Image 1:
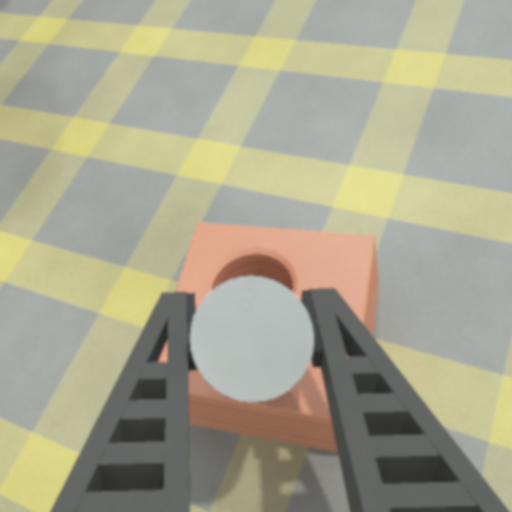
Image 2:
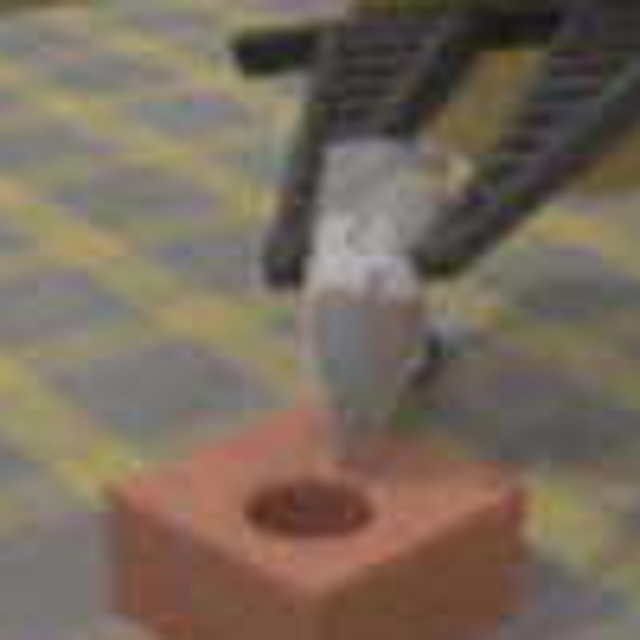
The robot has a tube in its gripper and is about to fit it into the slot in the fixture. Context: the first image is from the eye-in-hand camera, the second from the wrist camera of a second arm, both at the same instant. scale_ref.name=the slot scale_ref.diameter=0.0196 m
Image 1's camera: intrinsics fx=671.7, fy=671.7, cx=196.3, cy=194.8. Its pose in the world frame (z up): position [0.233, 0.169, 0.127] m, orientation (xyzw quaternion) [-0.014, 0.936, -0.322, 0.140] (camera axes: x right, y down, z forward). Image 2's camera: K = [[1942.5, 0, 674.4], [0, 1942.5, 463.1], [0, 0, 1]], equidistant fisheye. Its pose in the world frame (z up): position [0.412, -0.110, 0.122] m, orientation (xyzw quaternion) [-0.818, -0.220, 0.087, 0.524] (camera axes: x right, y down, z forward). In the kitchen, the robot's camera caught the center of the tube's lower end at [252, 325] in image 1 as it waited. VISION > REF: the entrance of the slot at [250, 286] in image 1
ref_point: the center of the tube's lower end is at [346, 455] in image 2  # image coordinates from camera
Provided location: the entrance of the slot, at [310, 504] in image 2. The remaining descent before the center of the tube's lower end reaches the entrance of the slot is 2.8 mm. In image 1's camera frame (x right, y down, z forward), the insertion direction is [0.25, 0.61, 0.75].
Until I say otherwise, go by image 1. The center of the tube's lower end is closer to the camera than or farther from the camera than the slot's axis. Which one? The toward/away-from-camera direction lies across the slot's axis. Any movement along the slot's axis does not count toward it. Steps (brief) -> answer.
Image 1: tip at [252, 325], slot at [250, 286]
Image 2: tip at [346, 455], slot at [310, 504]
Let g be the gap along the axis, d the offset away from image 1's camera, and s the offset to the right in image 1
s ≈ -2.7 mm
In image 1 it looks -8.1 mm out along the axis: 0.53 g + 0.85 d + 0.01 s = -8.1
In image 2 it looks 7.3 mm out along the axis: 0.89 g - 0.45 d + 0.11 s = 7.3
Solving: g = 2.8 mm, d = -11.3 mm
Final answer: Closer

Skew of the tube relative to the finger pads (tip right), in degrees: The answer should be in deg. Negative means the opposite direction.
5

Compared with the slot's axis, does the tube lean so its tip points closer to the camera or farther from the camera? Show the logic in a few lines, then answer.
Tip at [252, 325]
30 mm back along its center line: [252, 332]
If it were straight, that would be at [222, 251]
The difference has a component of 73.8 px closer to the camera
At about 4.76 px/mm, that's 73.8 / 4.76 = 15.5 mm
Its tail end leans asin(15.5 / 30) = 31° that way, so its tip points farther from the camera
Final answer: Farther

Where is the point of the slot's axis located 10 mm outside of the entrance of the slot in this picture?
[242, 264]

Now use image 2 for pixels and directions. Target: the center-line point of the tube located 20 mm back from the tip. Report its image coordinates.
[365, 322]

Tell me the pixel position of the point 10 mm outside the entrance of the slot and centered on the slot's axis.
[311, 442]

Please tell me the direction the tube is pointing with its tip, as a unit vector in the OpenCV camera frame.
[-0.12, 0.99, -0.09]

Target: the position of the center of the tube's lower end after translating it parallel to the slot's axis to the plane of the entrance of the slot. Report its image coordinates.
[346, 472]

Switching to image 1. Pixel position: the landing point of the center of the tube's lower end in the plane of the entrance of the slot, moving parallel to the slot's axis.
[255, 331]

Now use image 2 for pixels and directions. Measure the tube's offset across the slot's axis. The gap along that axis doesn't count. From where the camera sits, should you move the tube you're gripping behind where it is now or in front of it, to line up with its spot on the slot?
In front

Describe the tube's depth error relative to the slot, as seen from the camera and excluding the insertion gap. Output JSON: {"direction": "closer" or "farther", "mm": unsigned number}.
{"direction": "farther", "mm": 10.4}

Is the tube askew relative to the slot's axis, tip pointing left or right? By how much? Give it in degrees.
7° left

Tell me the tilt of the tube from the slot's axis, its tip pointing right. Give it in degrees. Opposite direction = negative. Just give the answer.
-7
